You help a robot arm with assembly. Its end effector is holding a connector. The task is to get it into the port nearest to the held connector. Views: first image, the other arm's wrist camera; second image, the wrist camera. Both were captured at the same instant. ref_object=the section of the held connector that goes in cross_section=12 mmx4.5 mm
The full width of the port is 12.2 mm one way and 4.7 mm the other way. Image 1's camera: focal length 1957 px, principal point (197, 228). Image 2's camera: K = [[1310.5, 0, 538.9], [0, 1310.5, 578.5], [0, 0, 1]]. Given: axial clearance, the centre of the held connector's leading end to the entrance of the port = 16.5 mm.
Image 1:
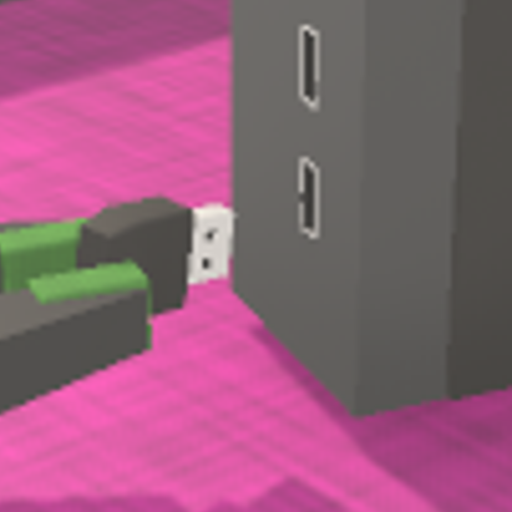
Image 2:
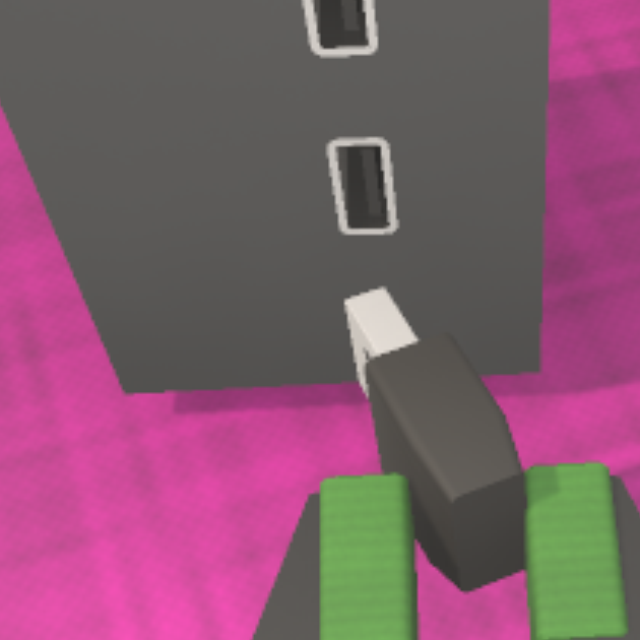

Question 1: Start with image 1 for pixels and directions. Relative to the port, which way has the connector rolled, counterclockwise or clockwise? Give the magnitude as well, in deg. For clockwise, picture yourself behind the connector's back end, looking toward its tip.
0°
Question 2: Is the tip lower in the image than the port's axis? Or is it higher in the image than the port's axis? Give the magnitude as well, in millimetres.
lower, 4.5 mm
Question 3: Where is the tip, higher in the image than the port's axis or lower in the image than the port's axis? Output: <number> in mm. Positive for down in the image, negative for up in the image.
+4.5
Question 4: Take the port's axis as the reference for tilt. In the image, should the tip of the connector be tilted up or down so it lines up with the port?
down
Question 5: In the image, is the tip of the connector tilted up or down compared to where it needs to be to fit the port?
up
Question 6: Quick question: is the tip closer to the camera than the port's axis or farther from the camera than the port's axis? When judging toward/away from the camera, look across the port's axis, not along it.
farther
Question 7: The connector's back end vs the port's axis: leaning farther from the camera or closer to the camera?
closer
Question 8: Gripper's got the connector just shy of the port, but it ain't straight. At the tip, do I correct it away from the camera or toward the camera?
Toward
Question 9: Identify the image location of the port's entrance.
(308, 198)
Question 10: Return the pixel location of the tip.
(222, 239)
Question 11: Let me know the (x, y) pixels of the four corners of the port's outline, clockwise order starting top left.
(303, 161), (314, 170), (313, 234), (302, 224)
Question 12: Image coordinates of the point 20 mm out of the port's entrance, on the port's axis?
(203, 216)
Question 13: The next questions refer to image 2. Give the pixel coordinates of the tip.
(371, 335)
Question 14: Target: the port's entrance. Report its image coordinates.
(363, 188)
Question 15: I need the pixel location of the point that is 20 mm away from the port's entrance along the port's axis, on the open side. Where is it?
(365, 331)
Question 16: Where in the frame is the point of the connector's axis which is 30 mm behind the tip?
(489, 531)
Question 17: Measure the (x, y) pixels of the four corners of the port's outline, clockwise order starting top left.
(335, 145), (380, 144), (389, 227), (348, 229)
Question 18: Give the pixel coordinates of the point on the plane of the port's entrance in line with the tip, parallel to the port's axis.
(369, 220)
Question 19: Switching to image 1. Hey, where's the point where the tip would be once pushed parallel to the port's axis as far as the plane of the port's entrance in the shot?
(308, 223)
